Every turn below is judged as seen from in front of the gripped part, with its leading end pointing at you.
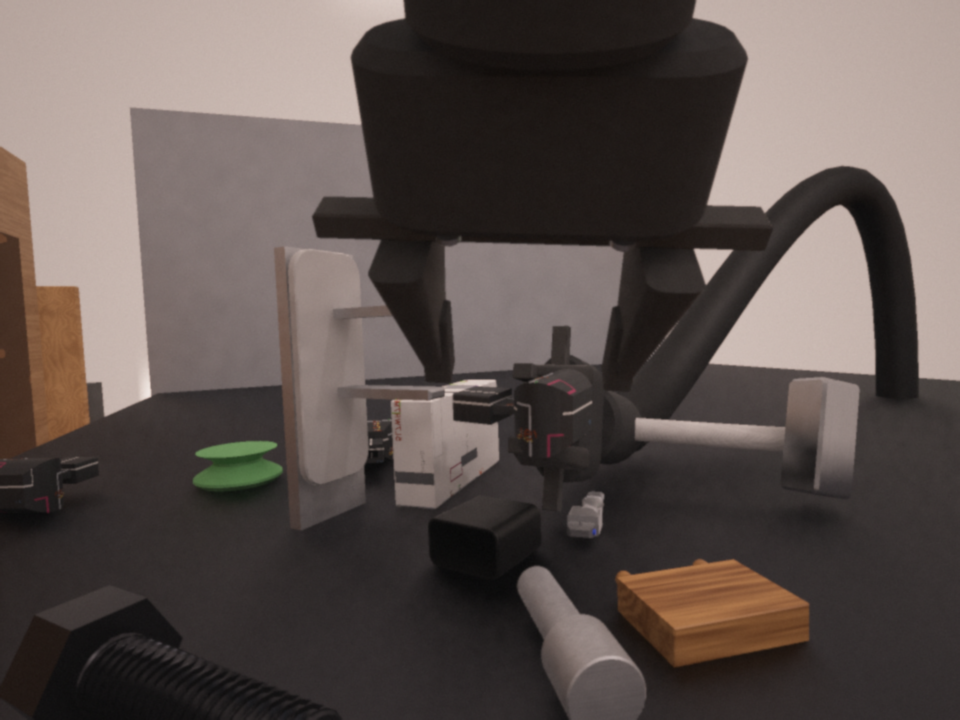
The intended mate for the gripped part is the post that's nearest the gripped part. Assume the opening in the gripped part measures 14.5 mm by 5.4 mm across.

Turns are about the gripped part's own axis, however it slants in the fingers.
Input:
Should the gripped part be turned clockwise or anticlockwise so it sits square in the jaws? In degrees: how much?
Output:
Anticlockwise, 17°

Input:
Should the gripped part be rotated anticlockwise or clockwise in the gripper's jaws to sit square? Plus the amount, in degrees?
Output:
Anticlockwise, 17°
